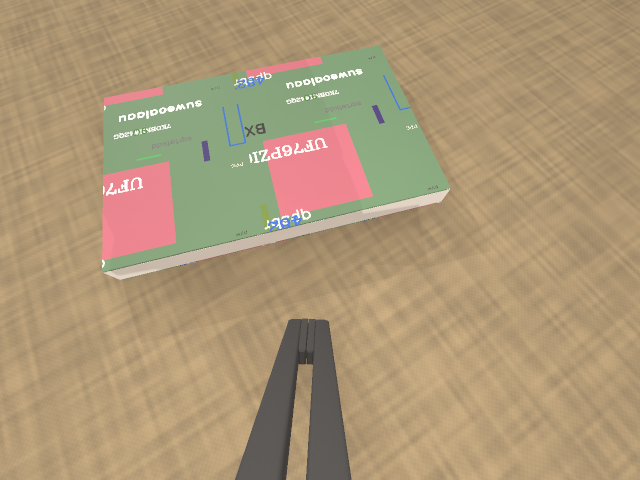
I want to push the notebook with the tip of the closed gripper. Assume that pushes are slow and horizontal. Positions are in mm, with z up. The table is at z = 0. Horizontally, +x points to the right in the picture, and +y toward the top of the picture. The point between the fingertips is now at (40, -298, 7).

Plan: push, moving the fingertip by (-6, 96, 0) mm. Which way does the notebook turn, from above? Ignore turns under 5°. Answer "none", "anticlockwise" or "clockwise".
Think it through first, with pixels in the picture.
The push goes from (308, 324) to (299, 121).
In the picture, it goes mostly up.
The center of mass is at (266, 148).
The push's line passes right of the center of mass.
Pushing up, right of the center of mass, turns it counterclockwise.
Answer: anticlockwise

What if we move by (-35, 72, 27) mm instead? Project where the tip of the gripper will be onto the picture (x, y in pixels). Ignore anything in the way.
(215, 118)

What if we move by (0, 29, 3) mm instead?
(309, 246)

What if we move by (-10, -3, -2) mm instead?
(281, 333)
